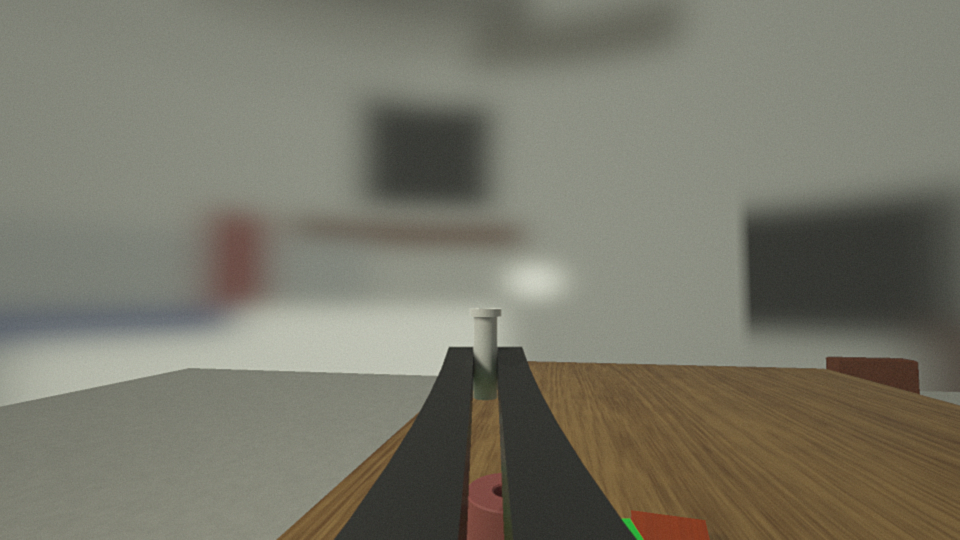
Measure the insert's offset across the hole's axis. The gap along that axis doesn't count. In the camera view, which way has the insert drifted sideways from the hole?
To the left

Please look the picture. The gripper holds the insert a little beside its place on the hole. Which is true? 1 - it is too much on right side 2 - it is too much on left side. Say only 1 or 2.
2

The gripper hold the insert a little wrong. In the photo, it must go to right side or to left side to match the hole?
Right side

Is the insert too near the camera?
Yes

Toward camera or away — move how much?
2 mm away from the camera.
